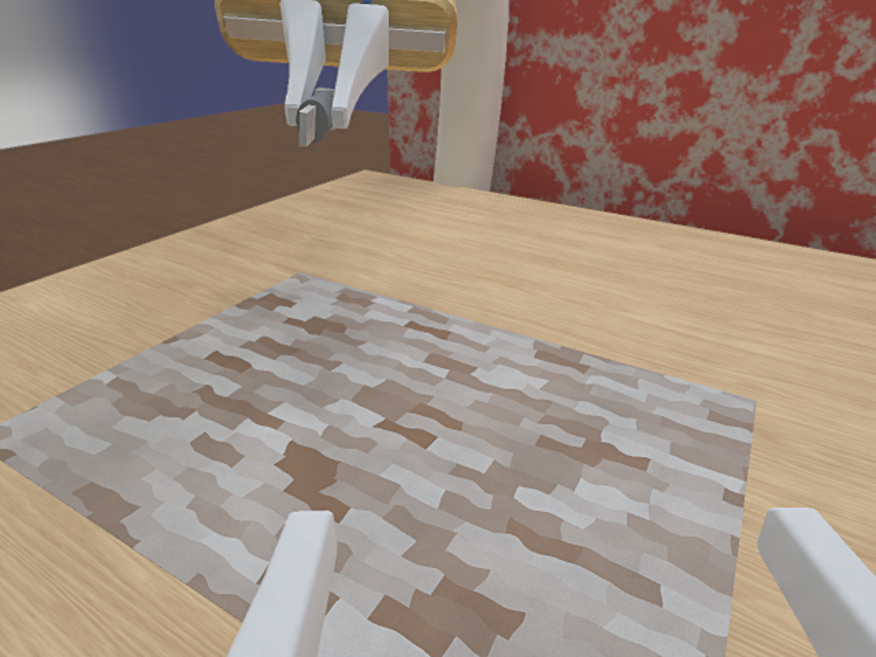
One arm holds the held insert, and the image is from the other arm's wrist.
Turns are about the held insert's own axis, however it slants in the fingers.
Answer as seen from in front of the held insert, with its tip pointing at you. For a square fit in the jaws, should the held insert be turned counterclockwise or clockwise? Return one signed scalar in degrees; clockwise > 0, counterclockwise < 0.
-5
